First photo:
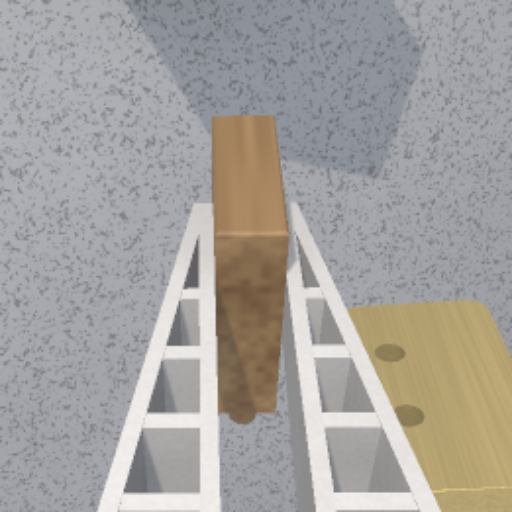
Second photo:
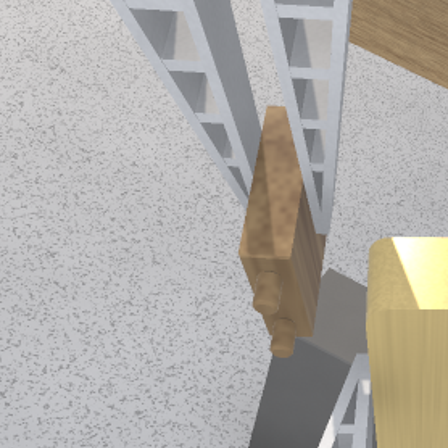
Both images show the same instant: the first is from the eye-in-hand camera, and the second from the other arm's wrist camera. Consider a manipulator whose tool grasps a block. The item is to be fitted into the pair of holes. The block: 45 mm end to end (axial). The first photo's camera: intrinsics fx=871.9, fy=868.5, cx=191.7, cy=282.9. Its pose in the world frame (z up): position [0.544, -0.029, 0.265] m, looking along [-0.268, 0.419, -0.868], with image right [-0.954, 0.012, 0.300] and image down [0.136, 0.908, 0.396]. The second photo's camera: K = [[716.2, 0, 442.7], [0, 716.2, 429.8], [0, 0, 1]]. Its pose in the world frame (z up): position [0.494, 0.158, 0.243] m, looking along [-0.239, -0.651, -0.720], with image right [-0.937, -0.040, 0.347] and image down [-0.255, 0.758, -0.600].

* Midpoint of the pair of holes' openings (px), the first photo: (398, 382)
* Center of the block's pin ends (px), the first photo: (240, 377)
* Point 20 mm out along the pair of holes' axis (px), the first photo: (403, 288)
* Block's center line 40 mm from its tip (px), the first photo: (246, 197)
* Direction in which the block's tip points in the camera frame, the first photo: [0.01, 0.74, 0.68]
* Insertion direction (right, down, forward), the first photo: [0.09, 0.83, 0.55]
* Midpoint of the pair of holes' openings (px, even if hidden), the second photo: (411, 334)
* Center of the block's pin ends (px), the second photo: (273, 332)
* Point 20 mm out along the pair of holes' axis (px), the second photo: (411, 260)
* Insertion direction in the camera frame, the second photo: [0.03, 0.85, -0.53]
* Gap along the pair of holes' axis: 2 mm
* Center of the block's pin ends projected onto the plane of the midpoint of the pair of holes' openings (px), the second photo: (272, 340)
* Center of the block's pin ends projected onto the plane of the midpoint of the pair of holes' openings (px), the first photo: (240, 385)
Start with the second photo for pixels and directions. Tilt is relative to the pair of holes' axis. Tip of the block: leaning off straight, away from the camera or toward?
Away
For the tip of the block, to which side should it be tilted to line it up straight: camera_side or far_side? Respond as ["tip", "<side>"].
["tip", "camera_side"]
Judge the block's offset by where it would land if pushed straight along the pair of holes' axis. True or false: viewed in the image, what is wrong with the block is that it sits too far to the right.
False
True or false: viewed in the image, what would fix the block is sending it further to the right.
True
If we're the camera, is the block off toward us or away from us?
away from us
